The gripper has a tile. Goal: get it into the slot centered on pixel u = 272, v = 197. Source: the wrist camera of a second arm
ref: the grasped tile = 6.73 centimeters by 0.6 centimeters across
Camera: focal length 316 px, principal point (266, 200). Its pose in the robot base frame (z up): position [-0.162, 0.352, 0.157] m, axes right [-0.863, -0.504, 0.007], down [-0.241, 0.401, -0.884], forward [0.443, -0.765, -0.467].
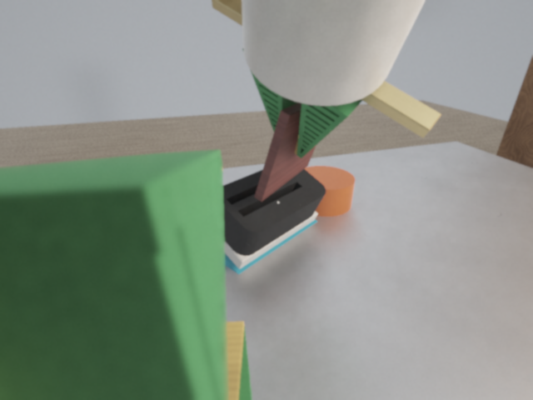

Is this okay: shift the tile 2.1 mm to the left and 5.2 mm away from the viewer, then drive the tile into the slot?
No. That move goes the wrong way. Tilt the tile's rear end 3° to the right and 2° toward the viewer, pivoting on its leading end. Turn it 10° clockwise, as seen from its rear end. Shift the tile 2.1 mm to the left and 5.2 mm toward the viewer. Then guide it straight in.
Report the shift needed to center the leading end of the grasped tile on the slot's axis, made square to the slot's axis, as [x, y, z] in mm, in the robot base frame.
[0.7, 5.5, -0.2]
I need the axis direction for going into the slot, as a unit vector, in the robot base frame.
[0.38, -0.08, -0.92]
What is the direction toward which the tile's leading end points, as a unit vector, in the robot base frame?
[0.32, -0.06, -0.95]
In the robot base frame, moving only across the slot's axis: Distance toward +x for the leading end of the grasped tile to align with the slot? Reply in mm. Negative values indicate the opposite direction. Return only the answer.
0.7
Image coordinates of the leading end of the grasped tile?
(283, 180)
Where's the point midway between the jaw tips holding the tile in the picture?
(296, 142)
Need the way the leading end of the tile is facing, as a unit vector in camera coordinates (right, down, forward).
[-0.25, 0.73, 0.63]
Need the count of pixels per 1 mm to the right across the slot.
1.3
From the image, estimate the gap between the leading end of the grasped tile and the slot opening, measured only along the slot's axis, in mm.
15.7 mm
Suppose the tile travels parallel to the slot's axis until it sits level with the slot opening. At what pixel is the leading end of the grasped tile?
(277, 194)
